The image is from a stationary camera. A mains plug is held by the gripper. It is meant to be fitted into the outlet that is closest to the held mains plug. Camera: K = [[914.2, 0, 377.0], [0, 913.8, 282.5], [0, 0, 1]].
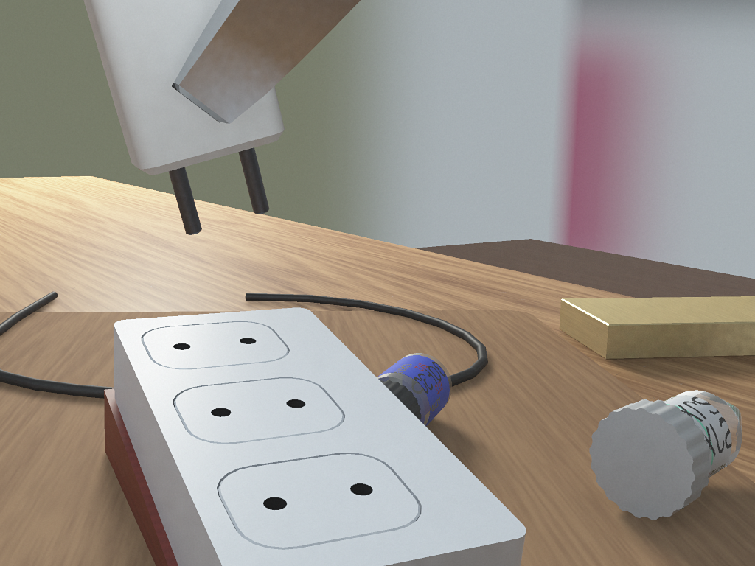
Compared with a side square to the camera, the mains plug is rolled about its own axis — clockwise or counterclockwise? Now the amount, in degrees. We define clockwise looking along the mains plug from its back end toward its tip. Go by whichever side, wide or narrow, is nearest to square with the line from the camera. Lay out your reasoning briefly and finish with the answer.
Across its tip, its midline runs from (186, 235) to (269, 210)
Square to the camera, that would run from (185, 233) to (270, 211)
So it's rolled about 12° counterclockwise
Answer: Counterclockwise, 12 deg

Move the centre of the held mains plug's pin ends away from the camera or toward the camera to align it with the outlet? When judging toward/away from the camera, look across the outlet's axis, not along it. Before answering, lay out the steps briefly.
Tip at (228, 222), outlet at (215, 343)
Gap along the axis ≈ 36.8 mm
Pushed straight in, it lands at (224, 349)
Its miss has a component of 5.8 px toward the camera
Scale that way ≈ 1.39 px/mm
Offset = 5.8 / 1.39 = 4.2 mm
Answer: Away

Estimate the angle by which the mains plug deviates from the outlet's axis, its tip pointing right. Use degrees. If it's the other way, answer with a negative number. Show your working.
Tip at (228, 222)
50 mm back along its center line: (178, 32)
If it were straight, that would be at (235, 28)
The difference has a component of 56.7 px left
At about 4.11 px/mm, that's 56.7 / 4.11 = 13.8 mm
Its back end leans asin(13.8 / 50) = 16° that way, so its tip points right
Answer: 16

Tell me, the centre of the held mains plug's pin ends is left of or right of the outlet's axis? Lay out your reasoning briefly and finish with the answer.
Tip at (228, 222), outlet at (215, 343)
Gap along the axis ≈ 36.8 mm
Pushed straight in, it lands at (224, 349)
Its miss has a component of 8.8 px right
Scale that way ≈ 3.61 px/mm
Offset = 8.8 / 3.61 = 2.4 mm
Answer: Right

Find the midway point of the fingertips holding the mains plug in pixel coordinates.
(186, 98)

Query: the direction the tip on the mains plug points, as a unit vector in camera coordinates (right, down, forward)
[0.19, 0.92, 0.35]

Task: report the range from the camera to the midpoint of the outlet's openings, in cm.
26.3 cm

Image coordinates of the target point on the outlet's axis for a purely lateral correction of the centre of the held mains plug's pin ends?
(219, 217)
